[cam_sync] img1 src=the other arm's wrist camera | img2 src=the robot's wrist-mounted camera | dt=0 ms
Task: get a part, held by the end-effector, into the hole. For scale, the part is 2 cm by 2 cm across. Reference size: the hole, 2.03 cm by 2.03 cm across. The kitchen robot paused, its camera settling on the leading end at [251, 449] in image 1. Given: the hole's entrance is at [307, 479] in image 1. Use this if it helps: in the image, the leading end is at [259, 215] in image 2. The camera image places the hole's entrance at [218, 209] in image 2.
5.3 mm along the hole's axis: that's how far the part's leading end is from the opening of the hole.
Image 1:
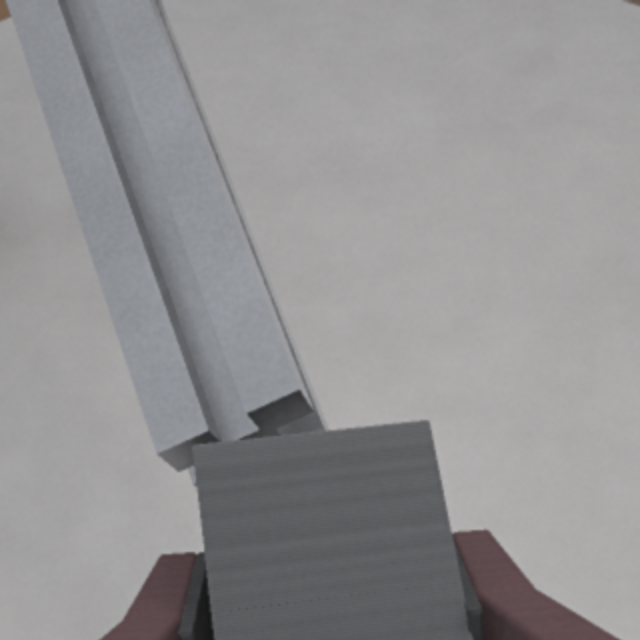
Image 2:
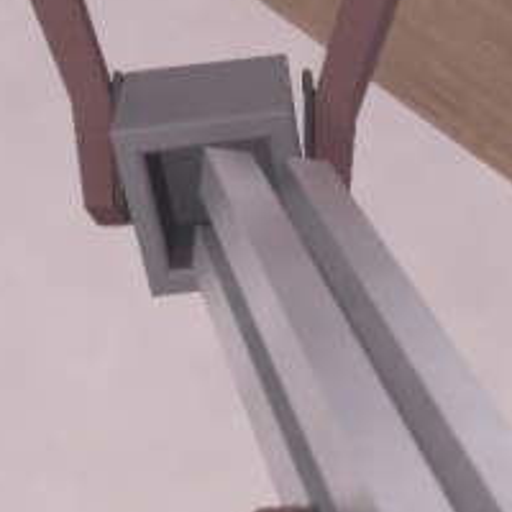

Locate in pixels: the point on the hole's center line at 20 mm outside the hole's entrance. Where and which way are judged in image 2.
[215, 261]
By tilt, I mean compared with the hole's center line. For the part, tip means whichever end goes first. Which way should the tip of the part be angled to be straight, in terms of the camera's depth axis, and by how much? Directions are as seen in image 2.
Toward the camera, 2°
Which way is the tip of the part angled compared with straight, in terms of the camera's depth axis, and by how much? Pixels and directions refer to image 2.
Away from the camera, 2°
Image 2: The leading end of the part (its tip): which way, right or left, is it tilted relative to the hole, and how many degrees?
Left, 11°
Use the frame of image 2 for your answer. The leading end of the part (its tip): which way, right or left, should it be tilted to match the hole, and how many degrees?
Right, 11°
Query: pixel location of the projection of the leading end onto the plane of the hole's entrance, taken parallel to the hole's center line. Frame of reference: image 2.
[259, 202]
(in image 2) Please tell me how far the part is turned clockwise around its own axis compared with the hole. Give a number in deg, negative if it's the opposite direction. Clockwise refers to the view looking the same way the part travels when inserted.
17
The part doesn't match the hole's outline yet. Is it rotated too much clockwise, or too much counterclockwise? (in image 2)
It's rotated too much clockwise.
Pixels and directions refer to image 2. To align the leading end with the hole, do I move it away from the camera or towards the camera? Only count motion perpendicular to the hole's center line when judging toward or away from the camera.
away
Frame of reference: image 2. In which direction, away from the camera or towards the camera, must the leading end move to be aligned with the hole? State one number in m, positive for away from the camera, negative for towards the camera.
0.002
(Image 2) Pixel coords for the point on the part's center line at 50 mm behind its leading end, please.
[334, 361]
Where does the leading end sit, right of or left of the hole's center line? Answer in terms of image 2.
right
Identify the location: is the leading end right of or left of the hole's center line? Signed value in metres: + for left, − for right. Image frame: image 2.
-0.007
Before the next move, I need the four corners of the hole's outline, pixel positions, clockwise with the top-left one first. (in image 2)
[142, 156], [268, 141], [288, 258], [170, 272]
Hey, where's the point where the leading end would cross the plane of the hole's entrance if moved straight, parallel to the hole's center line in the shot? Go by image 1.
[256, 484]
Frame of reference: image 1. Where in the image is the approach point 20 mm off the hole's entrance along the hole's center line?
[287, 349]
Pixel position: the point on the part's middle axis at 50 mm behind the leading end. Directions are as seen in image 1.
[146, 160]
